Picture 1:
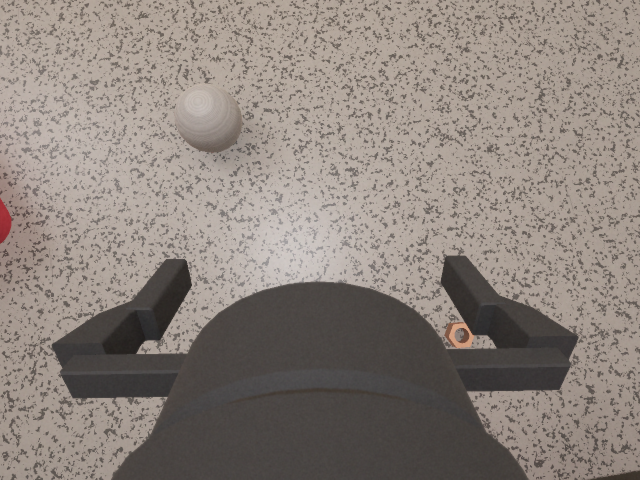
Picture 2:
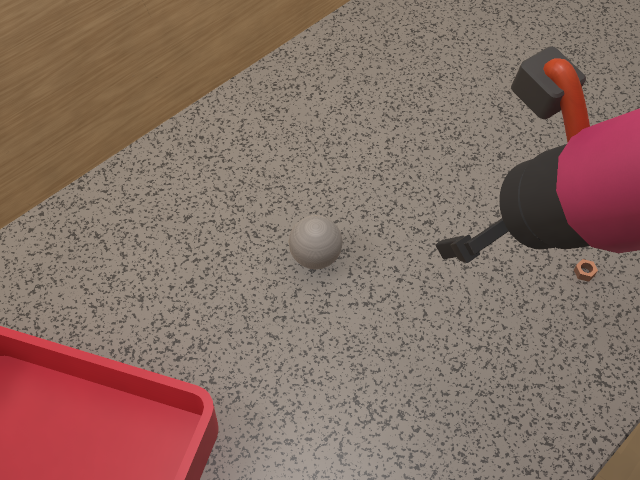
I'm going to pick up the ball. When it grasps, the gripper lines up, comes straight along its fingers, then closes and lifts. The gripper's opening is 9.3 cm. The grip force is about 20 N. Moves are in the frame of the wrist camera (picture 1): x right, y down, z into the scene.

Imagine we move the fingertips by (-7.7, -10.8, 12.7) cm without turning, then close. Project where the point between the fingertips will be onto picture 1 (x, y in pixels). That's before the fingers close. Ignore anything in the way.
(215, 112)

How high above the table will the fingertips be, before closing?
1.0 cm

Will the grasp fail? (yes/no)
no

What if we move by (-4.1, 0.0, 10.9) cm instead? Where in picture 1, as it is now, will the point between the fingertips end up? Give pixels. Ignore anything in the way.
(260, 256)

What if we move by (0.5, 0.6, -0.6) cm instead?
(329, 291)
